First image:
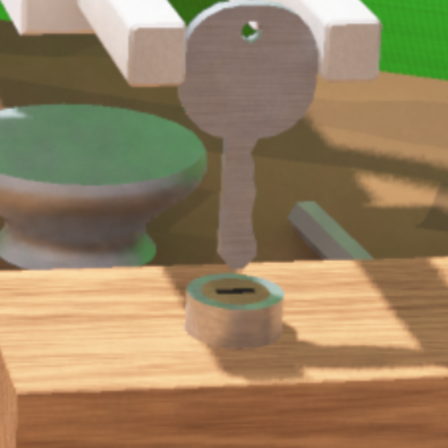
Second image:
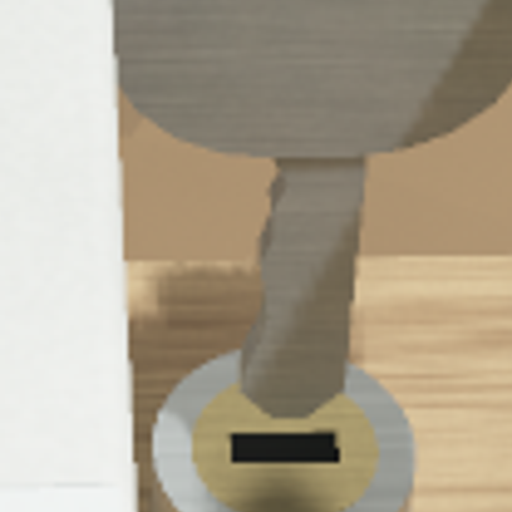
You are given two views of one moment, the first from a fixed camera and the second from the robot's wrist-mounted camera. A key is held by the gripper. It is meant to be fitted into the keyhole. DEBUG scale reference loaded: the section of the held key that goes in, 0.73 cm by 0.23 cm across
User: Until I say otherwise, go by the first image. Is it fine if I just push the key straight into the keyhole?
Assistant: Yes. It's lined up and straight, so push it straight in.
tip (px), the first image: [236, 267]
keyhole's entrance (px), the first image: [235, 291]
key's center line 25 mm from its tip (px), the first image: [243, 144]
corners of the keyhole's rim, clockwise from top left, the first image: [214, 289], [253, 288], [256, 293], [217, 294]
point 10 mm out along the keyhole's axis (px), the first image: [238, 242]
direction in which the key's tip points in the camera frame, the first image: [-0.03, 0.96, 0.27]
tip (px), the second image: [288, 406]
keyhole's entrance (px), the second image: [284, 448]
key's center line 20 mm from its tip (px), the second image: [303, 210]
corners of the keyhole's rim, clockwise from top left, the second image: [229, 434], [336, 431], [339, 462], [231, 464]
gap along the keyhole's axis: 4.8 mm
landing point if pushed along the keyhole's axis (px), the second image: [284, 449]
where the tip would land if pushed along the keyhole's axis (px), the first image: [235, 291]
